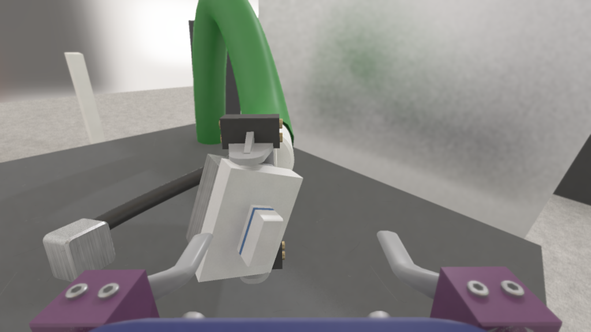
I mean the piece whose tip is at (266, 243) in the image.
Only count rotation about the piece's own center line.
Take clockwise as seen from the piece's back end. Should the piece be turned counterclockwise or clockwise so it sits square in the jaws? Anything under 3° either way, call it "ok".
Clockwise
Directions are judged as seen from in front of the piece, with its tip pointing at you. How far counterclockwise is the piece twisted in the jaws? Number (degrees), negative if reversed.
-19
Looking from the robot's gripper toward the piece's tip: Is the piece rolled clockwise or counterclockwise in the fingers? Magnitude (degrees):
Counterclockwise, 19°
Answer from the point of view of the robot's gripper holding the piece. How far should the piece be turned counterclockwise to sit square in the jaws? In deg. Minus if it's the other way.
-19
